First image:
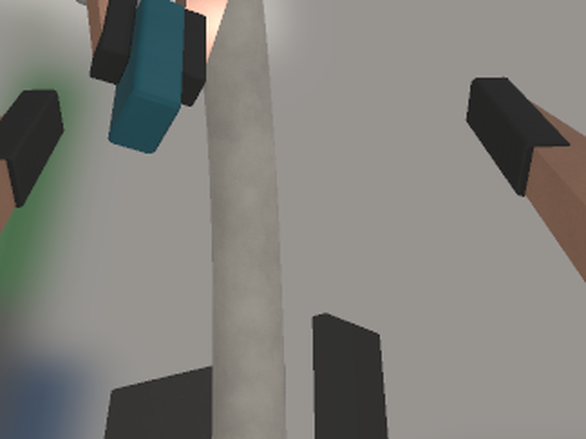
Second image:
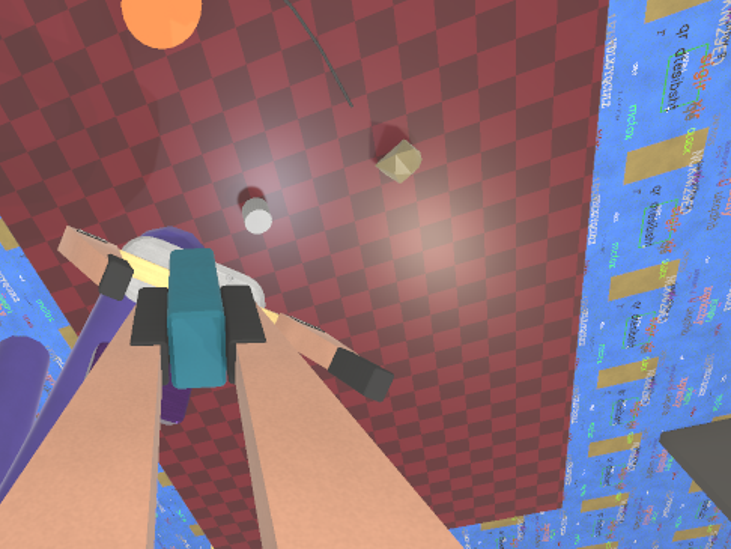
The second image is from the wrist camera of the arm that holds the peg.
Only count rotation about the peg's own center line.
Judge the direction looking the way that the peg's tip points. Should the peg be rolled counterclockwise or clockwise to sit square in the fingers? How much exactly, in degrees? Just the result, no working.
2 degrees clockwise
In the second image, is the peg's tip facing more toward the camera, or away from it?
away
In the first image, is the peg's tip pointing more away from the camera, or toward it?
toward
